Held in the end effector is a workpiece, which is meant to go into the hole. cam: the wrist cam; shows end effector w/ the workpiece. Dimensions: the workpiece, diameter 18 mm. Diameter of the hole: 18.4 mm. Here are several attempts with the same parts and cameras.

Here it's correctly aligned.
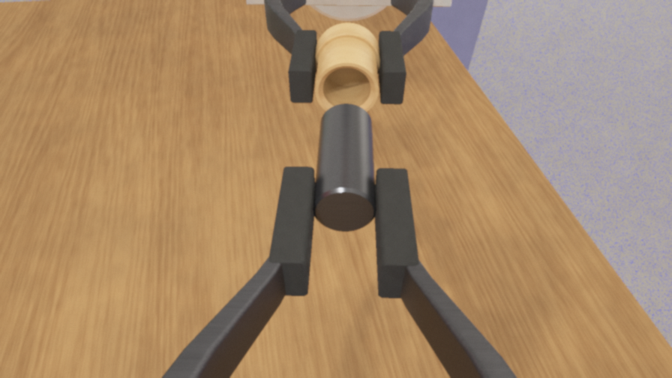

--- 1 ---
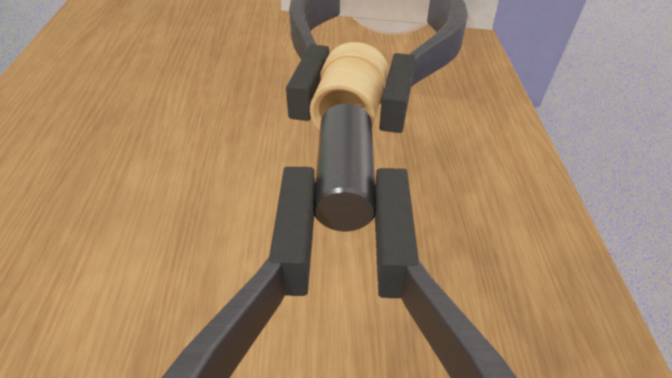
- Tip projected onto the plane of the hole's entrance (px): [350, 110]

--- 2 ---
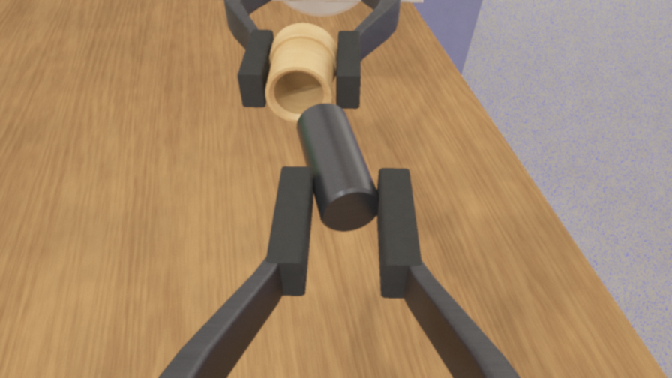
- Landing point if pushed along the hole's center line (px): [323, 101]

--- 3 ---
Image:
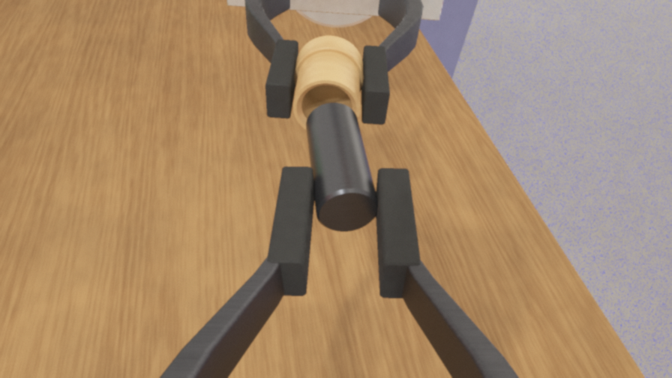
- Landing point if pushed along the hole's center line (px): [332, 109]

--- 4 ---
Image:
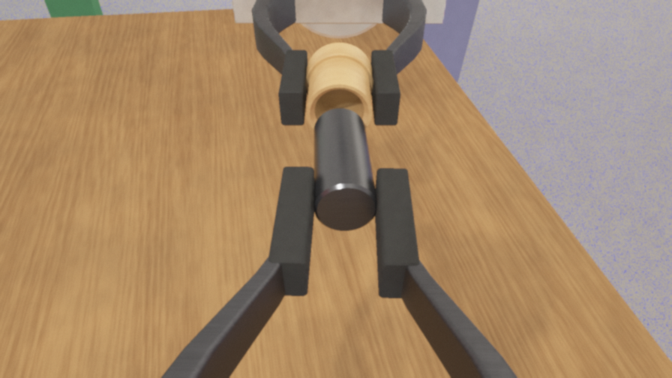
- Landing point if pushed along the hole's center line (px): [339, 113]

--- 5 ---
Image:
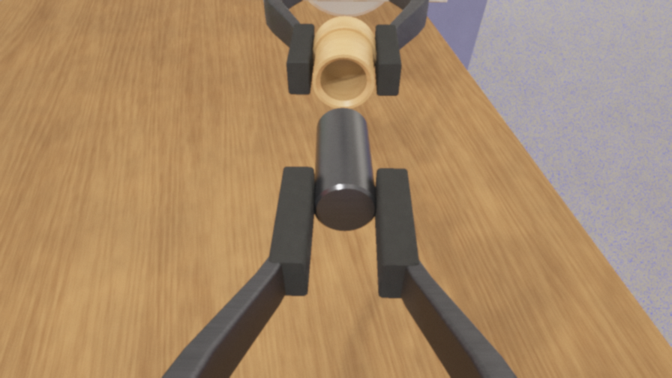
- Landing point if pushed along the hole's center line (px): [343, 88]
